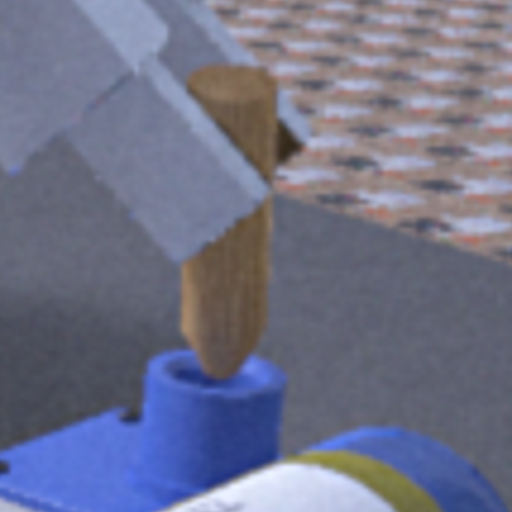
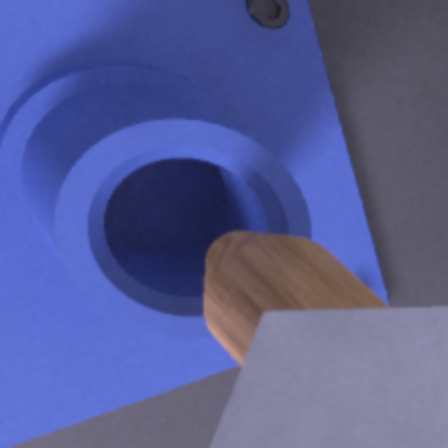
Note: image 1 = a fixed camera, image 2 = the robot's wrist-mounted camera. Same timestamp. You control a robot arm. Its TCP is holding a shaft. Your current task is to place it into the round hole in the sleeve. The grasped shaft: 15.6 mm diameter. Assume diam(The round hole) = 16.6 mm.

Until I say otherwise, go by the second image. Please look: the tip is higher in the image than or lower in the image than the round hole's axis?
lower
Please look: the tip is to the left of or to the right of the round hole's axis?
right
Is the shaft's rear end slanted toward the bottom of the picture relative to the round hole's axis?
yes
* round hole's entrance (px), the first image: (217, 372)
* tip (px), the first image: (222, 369)
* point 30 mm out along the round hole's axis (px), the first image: (232, 214)
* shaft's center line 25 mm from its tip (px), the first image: (226, 247)
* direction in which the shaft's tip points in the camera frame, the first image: [-0.03, 0.81, 0.59]
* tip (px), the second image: (238, 257)
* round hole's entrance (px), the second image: (196, 235)
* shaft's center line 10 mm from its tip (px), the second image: (280, 300)
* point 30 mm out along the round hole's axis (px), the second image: (296, 334)
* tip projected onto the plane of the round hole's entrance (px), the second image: (232, 251)
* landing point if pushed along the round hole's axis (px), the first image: (221, 379)
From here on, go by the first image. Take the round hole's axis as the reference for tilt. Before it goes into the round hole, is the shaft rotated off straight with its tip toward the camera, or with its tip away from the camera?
It's rotated with its tip away from the camera.
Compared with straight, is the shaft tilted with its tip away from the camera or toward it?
It's tilted with its tip away from the camera.
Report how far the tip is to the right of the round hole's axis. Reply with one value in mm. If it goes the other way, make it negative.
+0.8
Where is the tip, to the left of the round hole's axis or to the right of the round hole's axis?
right
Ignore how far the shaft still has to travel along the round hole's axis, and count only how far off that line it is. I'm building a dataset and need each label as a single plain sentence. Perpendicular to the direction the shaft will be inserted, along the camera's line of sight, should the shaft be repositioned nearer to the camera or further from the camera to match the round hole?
It should be repositioned further from the camera.
